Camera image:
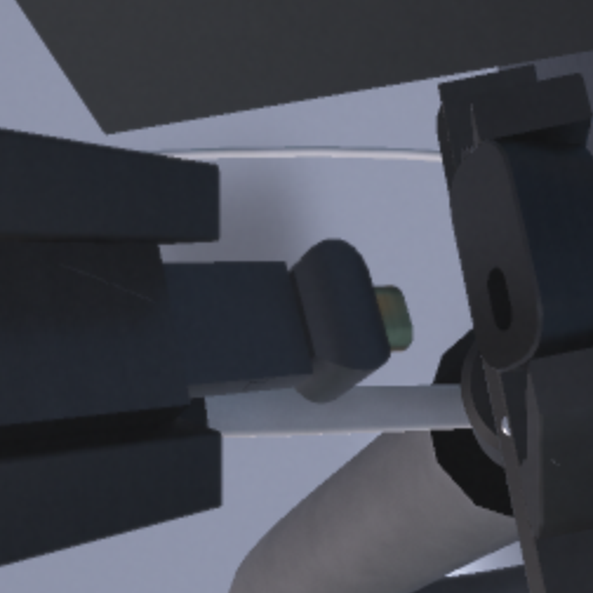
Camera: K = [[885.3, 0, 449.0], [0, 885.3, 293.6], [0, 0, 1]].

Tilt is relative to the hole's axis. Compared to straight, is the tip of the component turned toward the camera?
No

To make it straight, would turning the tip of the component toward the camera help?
Yes

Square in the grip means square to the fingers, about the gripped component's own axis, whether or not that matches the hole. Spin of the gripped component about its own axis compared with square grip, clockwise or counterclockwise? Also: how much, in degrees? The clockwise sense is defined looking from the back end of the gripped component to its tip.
counterclockwise, 26 degrees

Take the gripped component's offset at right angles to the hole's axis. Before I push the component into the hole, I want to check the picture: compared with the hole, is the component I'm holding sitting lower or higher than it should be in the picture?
lower

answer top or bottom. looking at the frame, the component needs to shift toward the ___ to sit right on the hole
top

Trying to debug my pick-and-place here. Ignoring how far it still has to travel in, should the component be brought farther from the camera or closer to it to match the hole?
Farther

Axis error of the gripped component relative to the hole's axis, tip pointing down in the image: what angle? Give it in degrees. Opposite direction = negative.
0
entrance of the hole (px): (499, 299)
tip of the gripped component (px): (399, 318)
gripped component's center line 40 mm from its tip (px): (91, 334)
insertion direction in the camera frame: [0.89, -0.04, 0.46]
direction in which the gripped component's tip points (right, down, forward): [0.78, -0.03, 0.62]
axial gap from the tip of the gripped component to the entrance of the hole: 18.0 mm
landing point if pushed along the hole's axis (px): (513, 311)
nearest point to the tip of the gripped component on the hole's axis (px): (387, 304)
